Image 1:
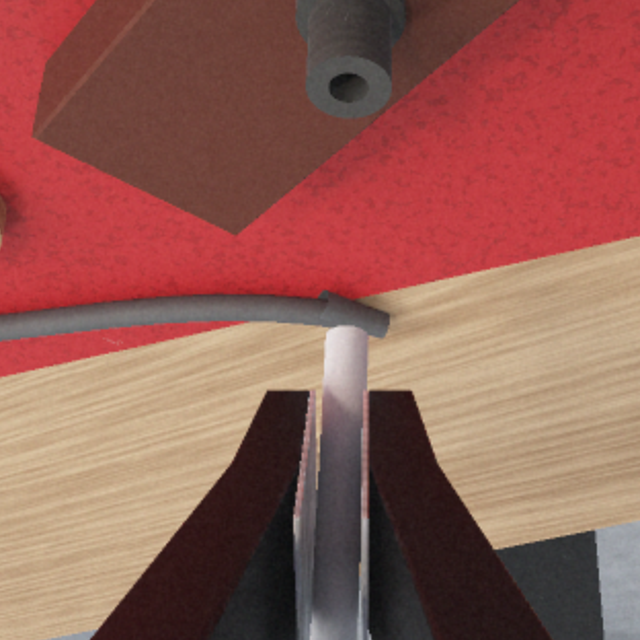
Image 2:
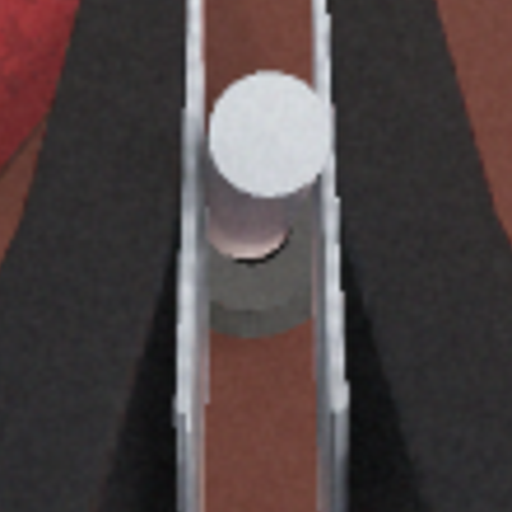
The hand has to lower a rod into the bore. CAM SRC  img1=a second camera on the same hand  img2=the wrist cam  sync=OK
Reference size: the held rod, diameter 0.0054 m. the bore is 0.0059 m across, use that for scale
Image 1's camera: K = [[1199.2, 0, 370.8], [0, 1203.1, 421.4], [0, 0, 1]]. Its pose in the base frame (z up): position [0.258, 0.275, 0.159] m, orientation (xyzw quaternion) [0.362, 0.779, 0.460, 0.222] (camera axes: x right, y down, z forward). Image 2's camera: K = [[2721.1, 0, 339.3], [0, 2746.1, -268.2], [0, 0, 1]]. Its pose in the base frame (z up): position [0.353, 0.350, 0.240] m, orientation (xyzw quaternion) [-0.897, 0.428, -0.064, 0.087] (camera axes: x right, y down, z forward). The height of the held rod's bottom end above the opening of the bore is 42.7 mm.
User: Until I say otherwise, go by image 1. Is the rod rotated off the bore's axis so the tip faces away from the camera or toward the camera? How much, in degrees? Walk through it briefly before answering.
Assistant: If it were straight, the rod would be seen about 57° from end-on
It's seen about 60° from end-on
Its tail end leans 60 - 57 = 3° away from the camera, so its tip points toward the camera
=> toward, 3°

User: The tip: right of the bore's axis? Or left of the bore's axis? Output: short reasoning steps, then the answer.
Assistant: Tip at (347, 336), bore at (348, 88)
Gap along the axis ≈ 42.7 mm
Pushed straight in, it lands at (353, 84)
Its miss has a component of 5.1 px right
Scale that way ≈ 6.97 px/mm
Offset = 5.1 / 6.97 = 0.7 mm
=> right

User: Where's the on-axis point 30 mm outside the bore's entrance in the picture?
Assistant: (343, 258)

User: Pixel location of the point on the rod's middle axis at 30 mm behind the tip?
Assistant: (336, 563)

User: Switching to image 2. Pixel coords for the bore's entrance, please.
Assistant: (251, 224)

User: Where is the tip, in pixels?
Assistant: (246, 212)

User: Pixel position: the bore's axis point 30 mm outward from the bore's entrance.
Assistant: (256, 206)

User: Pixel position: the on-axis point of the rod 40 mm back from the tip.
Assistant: (269, 136)

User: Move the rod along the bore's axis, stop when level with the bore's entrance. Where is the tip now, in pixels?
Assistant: (241, 235)

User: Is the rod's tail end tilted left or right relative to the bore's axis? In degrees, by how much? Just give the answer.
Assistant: right, 1°

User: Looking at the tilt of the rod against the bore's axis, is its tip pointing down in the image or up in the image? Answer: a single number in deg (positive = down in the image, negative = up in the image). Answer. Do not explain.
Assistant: 2

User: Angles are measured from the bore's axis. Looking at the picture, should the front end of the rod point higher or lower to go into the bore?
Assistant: higher
